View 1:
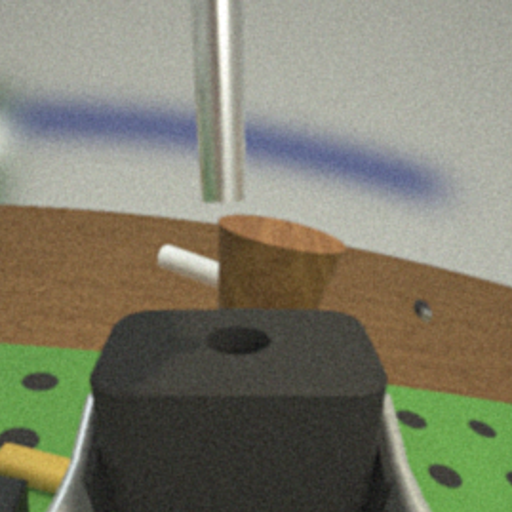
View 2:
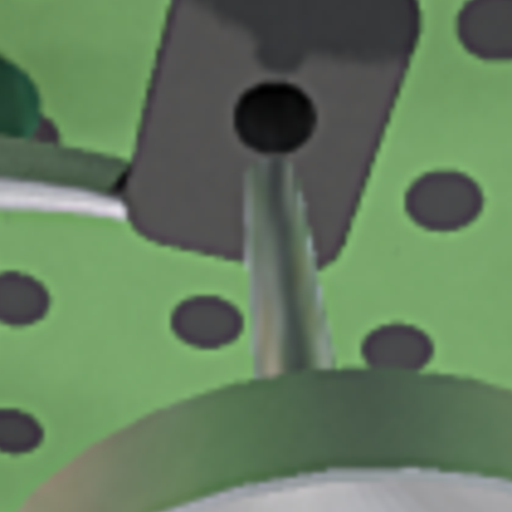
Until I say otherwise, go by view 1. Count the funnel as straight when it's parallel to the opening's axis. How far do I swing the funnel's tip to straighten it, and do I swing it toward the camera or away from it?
4°, away from the camera
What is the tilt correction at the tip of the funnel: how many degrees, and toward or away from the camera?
4° away from the camera
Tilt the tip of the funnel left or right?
Left
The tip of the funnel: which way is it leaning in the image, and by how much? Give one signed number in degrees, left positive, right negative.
-2°
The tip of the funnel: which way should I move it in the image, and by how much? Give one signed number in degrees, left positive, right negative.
2°
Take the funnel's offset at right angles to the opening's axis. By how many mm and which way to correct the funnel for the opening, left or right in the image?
2 mm right
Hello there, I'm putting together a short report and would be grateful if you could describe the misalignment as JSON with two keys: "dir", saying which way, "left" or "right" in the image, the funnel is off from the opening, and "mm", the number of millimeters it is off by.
{"dir": "left", "mm": 2}
